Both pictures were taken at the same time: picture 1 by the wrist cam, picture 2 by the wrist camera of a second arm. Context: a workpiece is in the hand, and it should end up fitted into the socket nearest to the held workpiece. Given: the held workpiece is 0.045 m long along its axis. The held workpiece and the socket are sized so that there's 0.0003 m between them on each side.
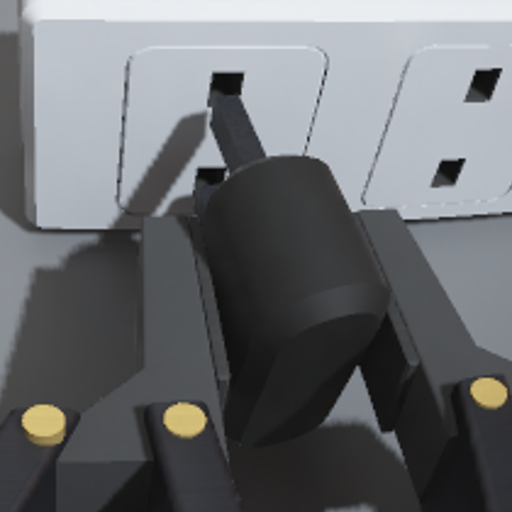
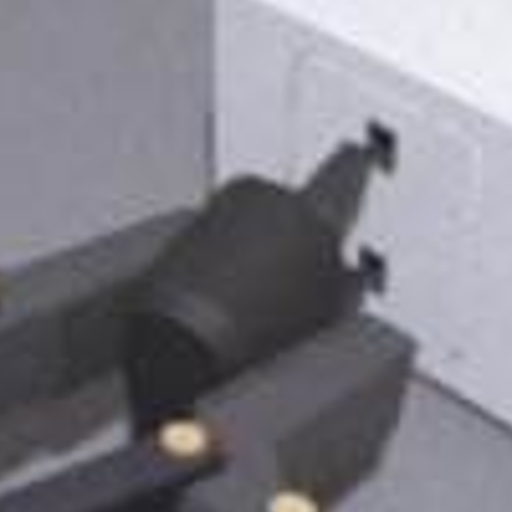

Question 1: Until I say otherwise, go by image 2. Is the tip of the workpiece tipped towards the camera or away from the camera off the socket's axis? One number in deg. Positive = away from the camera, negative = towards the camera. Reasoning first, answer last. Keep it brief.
If it were straight, the workpiece would be seen about 52° from end-on
It's seen about 48° from end-on
Its rear end leans 52 - 48 = 4° towards the camera, so its tip points away from the camera
Answer: 4

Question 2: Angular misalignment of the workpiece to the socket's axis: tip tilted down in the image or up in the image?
up

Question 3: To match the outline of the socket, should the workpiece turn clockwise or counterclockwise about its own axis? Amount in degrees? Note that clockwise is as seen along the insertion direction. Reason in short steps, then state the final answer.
Across its tip, its midline runs from (344, 217) to (369, 226)
Matched to the socket, that would run from (344, 217) to (369, 226)
So it's rolled about 0°
Answer: 0°

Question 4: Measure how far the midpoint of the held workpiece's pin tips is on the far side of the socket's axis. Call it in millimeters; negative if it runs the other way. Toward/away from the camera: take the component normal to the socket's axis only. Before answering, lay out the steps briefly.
Image 2: tip at (356, 221), socket at (376, 211)
Image 1: tip at (213, 153), socket at (217, 138)
Let g be the gap along the axis, d the offset away from image 2's camera, and s the offset downward in image 2
s ≈ -0.4 mm
In image 2 it looks 3.0 mm out along the axis: 0.78 g + 0.63 d = 3.0
In image 1 it looks -1.0 mm across the axis (right is positive): -0.77 d + 0.64 s = -1.0
Solving: g = 3.1 mm, d = 1.0 mm
Answer: 1.0

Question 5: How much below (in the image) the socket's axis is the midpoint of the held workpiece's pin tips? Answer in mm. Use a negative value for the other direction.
-0.4
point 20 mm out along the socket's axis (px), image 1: (232, 230)
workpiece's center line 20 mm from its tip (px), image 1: (251, 248)
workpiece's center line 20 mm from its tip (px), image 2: (282, 308)
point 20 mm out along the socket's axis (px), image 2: (280, 281)
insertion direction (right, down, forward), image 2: [0.64, -0.54, 0.55]
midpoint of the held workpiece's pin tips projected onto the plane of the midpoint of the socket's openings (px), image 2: (371, 211)
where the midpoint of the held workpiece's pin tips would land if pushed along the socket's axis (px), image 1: (211, 140)
